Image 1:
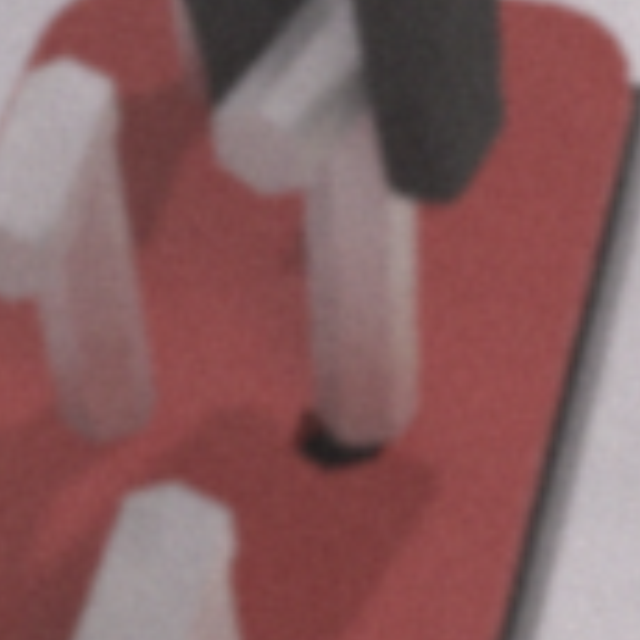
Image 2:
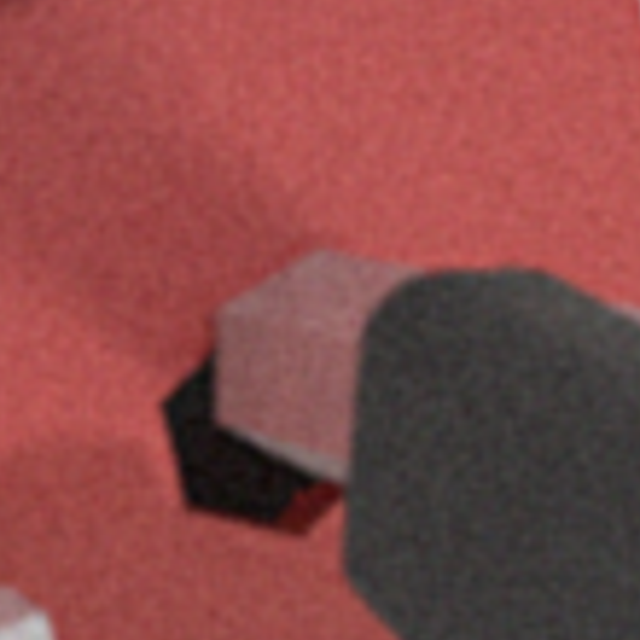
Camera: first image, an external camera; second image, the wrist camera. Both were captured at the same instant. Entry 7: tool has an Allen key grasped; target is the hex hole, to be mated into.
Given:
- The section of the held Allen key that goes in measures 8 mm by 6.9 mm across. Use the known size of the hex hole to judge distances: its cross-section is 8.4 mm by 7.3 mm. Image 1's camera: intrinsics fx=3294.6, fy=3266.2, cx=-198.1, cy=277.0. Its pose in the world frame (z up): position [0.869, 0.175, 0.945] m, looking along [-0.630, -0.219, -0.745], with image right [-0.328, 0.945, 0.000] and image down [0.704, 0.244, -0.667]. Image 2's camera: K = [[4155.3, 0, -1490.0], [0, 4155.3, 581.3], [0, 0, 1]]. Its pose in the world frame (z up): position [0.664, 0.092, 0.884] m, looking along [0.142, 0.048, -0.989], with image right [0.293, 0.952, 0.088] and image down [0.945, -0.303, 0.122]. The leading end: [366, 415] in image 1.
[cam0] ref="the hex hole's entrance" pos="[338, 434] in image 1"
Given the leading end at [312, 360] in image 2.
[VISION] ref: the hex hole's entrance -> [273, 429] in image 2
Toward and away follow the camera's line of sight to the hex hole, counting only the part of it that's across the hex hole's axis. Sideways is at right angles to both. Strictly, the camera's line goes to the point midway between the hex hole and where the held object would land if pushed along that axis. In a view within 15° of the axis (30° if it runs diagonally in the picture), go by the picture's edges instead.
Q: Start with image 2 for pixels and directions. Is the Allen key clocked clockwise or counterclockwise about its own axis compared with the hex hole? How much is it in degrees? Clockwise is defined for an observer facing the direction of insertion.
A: Clockwise, 14°
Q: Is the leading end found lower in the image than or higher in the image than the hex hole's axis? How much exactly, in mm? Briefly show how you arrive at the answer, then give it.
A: Leading end at [312, 360], hex hole at [273, 429]
Gap along the axis ≈ 0.3 mm
Pushed straight in, it lands at [309, 358]
Its miss has a component of 79.4 px up in the image
Scale that way ≈ 28.5 px/mm
Offset = 79.4 / 28.5 = 2.8 mm
Answer: Higher, 2.8 mm
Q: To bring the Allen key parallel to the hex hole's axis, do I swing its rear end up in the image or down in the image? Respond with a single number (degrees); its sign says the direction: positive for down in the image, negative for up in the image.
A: 3
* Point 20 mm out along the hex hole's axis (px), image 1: [318, 259]
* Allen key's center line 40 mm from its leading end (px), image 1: [354, 35]
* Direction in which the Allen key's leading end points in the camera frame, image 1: [0.14, 0.71, 0.69]
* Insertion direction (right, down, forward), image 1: [0.19, 0.70, 0.69]
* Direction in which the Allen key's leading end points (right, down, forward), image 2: [0.07, -0.15, 0.99]
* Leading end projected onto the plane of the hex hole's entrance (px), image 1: [366, 418]
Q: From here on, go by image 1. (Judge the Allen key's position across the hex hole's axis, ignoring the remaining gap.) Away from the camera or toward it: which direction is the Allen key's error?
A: Away from the camera.
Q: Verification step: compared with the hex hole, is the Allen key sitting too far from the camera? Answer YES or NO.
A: YES
